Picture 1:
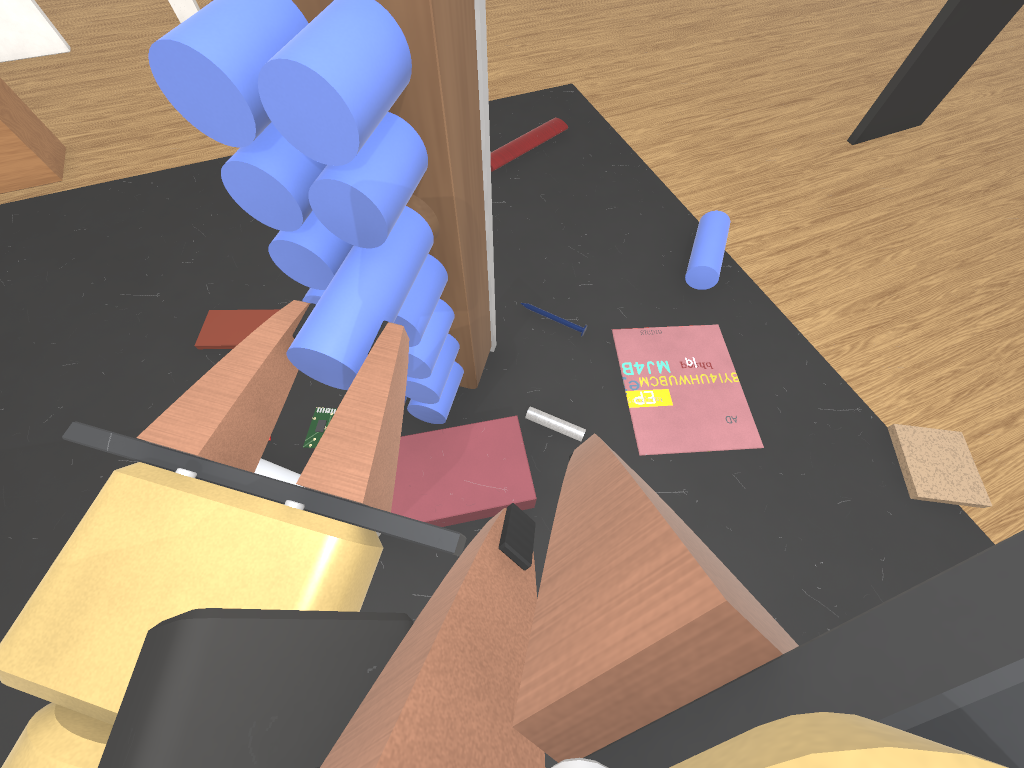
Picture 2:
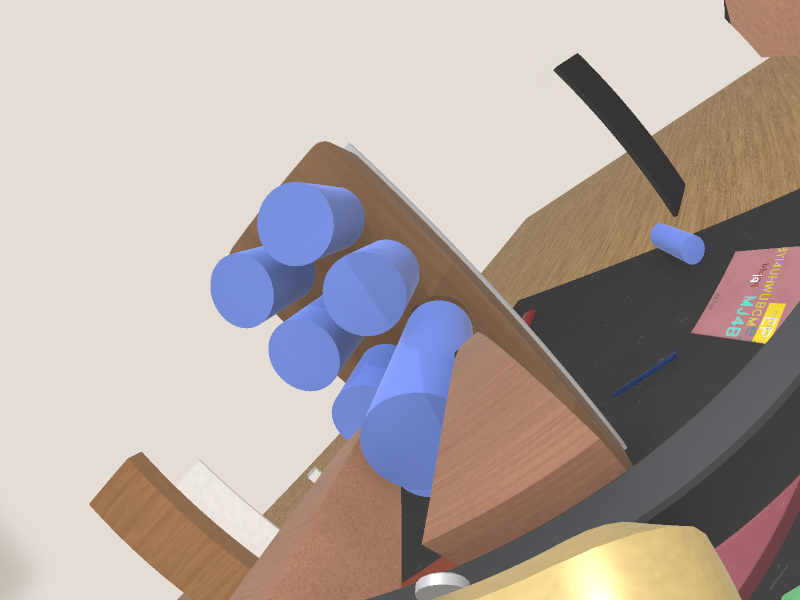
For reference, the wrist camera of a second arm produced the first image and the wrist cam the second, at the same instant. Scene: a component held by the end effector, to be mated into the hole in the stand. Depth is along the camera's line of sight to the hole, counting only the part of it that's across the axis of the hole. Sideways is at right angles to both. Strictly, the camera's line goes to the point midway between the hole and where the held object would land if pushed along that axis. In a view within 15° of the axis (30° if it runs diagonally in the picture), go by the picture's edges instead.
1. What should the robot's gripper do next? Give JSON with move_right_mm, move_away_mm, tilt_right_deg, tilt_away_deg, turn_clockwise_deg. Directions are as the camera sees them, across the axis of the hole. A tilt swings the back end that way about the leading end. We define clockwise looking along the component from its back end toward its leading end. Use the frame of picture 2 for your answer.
{"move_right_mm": -0.1, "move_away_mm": 0.0, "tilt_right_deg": 0, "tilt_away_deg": 0, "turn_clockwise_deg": 0}
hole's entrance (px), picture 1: [410, 218]
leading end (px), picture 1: [404, 229]
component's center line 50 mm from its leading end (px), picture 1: [353, 319]
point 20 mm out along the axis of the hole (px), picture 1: [392, 250]
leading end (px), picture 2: [439, 333]
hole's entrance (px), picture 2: [439, 327]
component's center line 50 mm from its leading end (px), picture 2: [429, 395]
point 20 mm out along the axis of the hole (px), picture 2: [437, 344]
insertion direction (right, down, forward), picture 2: [0.16, -0.26, 0.95]
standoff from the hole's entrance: 7 mm
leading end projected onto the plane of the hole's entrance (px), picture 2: [440, 327]
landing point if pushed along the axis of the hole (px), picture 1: [410, 219]
